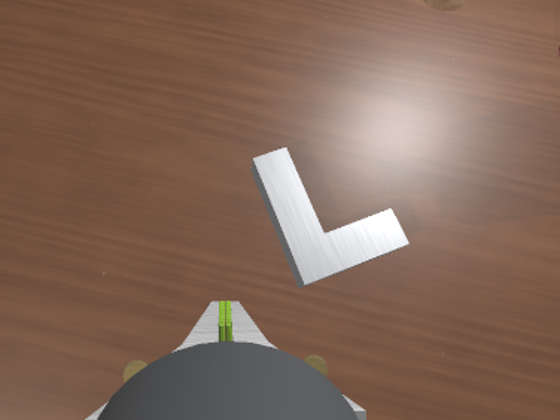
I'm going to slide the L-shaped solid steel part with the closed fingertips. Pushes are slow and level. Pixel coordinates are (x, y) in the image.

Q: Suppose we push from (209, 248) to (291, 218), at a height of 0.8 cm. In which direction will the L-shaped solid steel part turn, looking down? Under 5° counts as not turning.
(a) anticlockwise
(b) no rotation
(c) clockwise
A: c
